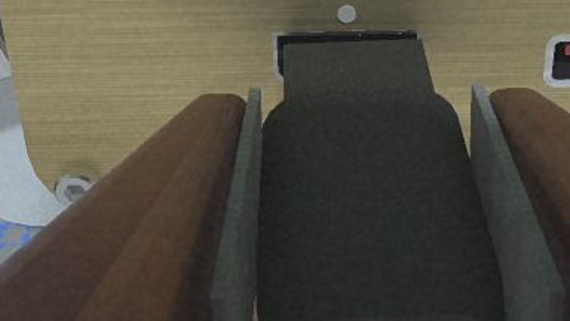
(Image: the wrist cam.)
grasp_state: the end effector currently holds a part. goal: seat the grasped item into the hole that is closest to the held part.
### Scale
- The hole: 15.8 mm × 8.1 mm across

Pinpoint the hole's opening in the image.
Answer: (347, 64)
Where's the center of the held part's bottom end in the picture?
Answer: (352, 69)
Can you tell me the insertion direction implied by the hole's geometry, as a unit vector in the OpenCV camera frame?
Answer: [-0.02, -0.43, 0.90]
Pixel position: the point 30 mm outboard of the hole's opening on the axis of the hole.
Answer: (355, 267)
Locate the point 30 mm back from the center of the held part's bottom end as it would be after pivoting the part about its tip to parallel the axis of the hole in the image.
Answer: (363, 277)
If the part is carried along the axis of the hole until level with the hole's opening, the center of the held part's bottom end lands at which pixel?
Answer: (352, 60)
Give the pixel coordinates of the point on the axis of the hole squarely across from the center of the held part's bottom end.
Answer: (347, 73)
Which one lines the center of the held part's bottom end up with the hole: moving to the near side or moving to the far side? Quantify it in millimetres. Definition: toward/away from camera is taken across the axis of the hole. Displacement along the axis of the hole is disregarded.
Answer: Far side, 0.5 mm
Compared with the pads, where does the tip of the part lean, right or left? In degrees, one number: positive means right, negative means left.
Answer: -2
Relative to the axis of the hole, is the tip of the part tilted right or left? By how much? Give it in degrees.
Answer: Left, 2 degrees
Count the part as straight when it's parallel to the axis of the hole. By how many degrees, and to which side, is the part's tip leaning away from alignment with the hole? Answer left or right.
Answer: 2 degrees, left
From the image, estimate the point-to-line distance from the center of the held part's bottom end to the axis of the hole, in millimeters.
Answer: 0.8 mm
